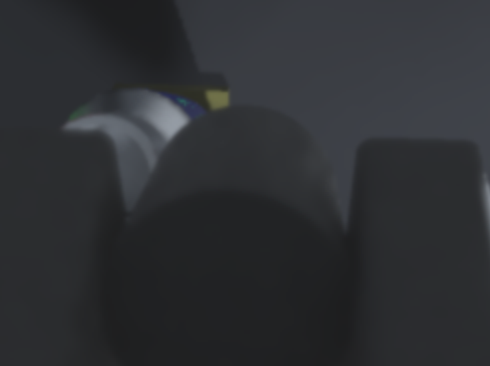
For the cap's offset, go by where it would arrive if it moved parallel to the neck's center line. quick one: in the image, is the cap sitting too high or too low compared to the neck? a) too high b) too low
b
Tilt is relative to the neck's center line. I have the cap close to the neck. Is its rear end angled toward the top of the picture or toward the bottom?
Bottom
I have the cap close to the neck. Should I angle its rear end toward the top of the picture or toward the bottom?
Top
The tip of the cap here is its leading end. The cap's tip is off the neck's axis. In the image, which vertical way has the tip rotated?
Up
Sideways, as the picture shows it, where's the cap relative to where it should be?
Too far right
